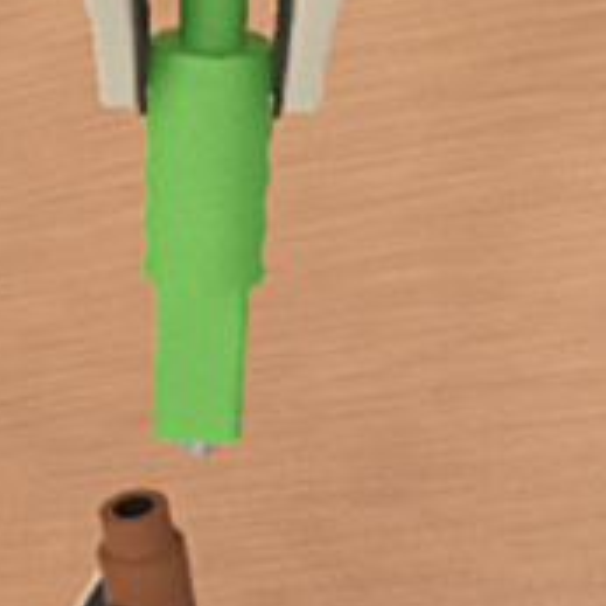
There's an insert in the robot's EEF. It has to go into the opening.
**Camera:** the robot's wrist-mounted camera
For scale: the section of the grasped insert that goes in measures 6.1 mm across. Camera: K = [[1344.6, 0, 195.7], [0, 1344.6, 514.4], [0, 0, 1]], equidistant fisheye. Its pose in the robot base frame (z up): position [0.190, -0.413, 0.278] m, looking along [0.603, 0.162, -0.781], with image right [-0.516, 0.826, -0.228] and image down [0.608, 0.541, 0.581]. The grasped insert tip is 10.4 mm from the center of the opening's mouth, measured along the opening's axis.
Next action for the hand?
Tilt the insert's rear end 9 deg left and 6 deg away from the camera, pivoting on its tip. Move the insert 10.6 mm left and 3.6 mm away from the camera. Then push it straight in.
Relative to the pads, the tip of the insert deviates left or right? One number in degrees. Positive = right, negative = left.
-1
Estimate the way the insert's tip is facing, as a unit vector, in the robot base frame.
[0.86, 0.51, 0.01]
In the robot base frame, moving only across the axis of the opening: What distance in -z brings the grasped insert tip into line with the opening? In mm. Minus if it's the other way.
-0.2
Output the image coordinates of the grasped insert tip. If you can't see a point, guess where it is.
[197, 445]
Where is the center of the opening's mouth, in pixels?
[133, 507]
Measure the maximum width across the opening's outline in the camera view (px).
44
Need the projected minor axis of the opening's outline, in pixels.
22
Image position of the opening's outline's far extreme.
[132, 496]
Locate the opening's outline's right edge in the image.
[155, 503]
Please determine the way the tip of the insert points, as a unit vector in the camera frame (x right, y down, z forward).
[-0.03, 0.81, 0.59]
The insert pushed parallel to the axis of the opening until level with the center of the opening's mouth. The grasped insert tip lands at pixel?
[206, 507]
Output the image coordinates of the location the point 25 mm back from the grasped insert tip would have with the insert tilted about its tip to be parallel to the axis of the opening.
[172, 283]
